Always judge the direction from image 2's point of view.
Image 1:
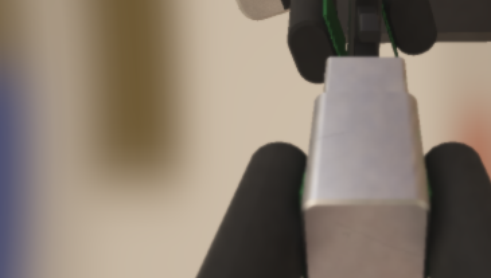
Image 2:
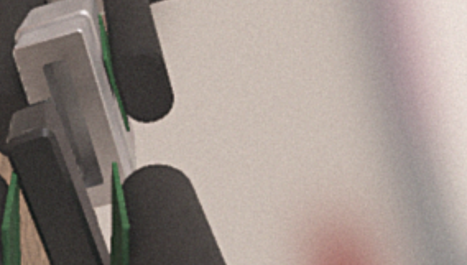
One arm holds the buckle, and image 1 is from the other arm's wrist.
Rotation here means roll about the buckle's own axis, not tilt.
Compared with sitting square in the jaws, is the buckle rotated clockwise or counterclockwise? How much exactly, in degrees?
Counterclockwise, 19°
